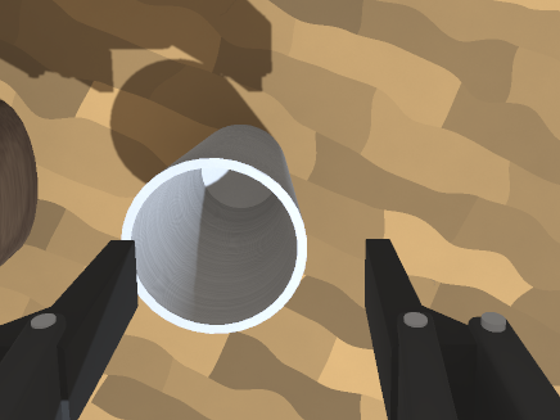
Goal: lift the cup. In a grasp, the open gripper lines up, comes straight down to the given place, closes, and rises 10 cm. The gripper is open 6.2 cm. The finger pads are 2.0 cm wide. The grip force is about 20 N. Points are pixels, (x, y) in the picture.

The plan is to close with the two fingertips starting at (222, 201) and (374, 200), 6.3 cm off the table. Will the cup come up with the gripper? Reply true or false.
true
